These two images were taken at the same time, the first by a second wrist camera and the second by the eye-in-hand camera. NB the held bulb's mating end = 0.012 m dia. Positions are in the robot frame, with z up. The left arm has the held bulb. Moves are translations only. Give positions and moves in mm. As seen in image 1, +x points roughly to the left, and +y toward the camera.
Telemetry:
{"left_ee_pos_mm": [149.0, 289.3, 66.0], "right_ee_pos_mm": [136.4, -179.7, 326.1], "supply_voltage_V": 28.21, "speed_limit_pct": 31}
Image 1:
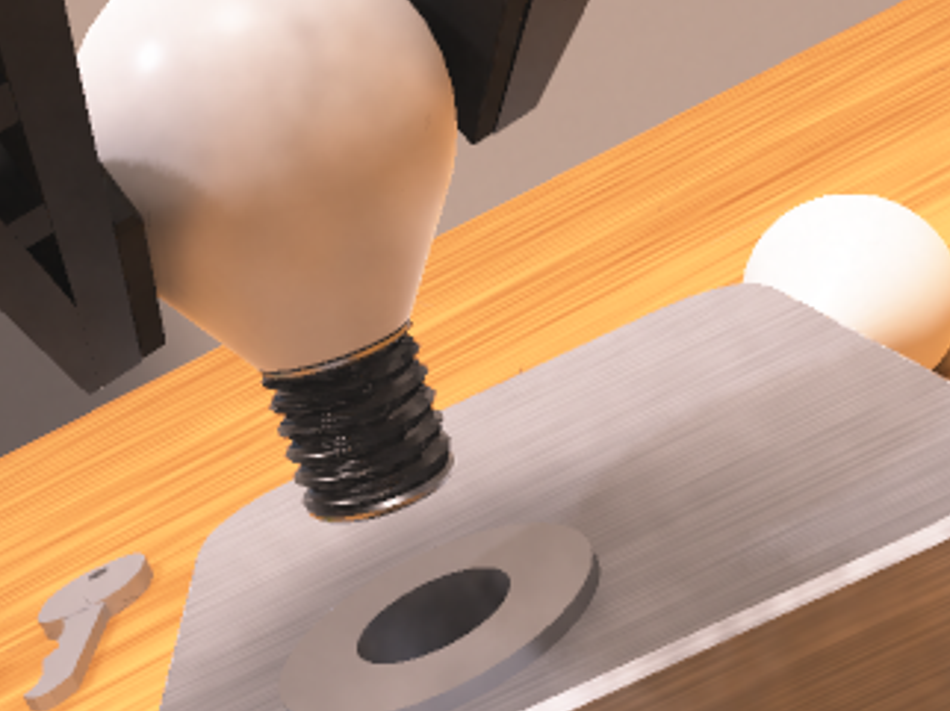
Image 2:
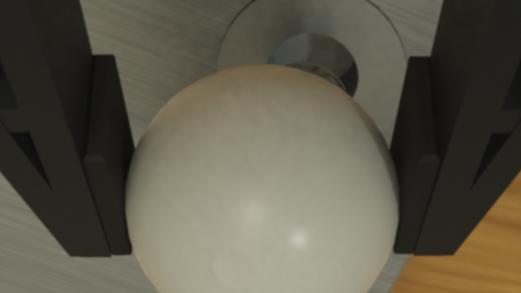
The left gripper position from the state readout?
[149.0, 289.3, 66.0]
